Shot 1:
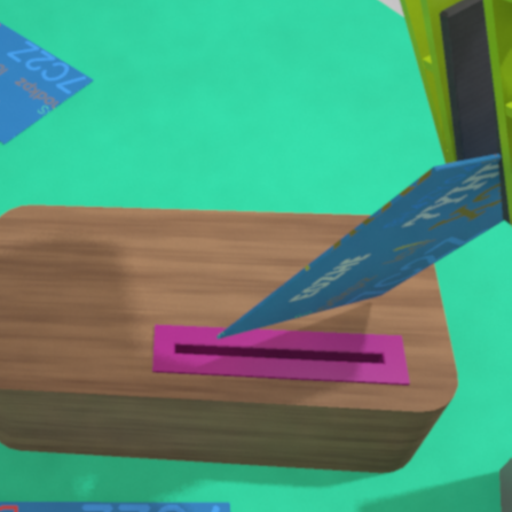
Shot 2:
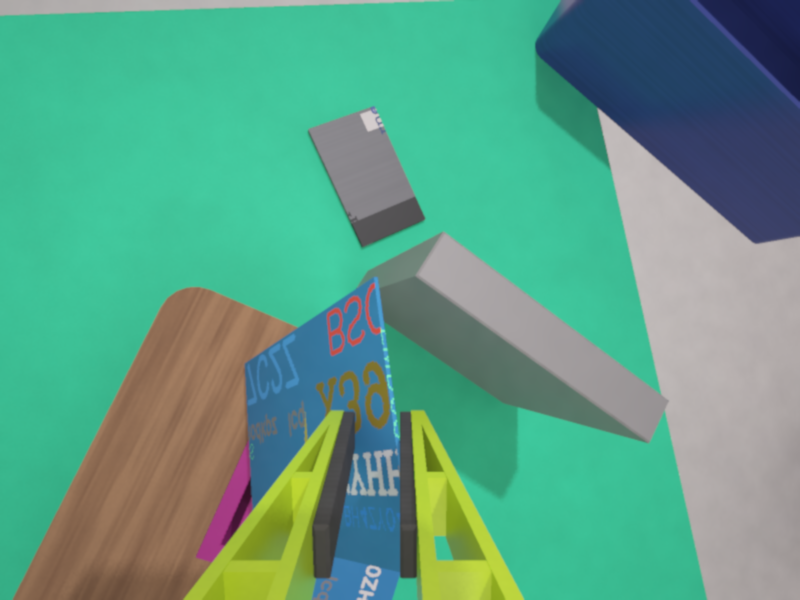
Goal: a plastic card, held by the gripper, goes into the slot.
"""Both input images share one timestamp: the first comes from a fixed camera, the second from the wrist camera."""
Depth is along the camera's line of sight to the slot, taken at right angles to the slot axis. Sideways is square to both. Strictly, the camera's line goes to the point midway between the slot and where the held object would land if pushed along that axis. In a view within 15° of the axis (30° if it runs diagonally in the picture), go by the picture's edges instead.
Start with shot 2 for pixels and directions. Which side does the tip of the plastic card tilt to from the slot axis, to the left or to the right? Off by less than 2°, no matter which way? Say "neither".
left
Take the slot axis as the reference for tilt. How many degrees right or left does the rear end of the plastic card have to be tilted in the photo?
16.8° left.
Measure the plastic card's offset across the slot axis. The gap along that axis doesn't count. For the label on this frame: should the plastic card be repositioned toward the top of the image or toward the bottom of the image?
Bottom
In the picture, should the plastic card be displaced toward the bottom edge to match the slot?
Yes
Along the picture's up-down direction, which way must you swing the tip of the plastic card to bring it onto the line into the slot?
Upward
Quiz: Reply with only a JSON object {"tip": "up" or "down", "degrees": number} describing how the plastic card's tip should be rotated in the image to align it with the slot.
{"tip": "up", "degrees": 14.4}
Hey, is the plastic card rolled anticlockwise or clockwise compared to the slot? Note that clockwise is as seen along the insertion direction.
anticlockwise
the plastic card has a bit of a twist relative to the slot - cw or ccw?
ccw
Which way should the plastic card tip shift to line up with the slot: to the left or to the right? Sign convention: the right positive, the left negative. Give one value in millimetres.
+3.9
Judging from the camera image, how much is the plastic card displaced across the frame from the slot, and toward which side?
3.9 mm toward the left
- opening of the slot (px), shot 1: [277, 352]
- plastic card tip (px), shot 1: [302, 315]
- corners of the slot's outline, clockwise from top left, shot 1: [174, 343], [382, 353], [384, 363], [174, 352]
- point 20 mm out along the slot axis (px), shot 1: [287, 313]
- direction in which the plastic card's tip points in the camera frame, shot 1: [-0.27, 0.41, 0.87]
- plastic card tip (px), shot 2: [250, 446]
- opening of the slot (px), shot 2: [261, 463]
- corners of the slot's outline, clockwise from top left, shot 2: [291, 384], [300, 387], [229, 547], [220, 545]
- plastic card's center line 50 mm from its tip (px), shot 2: [314, 432]
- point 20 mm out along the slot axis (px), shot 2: [263, 480]
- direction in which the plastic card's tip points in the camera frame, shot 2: [-0.55, 0.30, 0.78]
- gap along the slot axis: 9.1 mm
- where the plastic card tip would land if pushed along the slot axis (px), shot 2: [250, 440]
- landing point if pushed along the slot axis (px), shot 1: [297, 332]
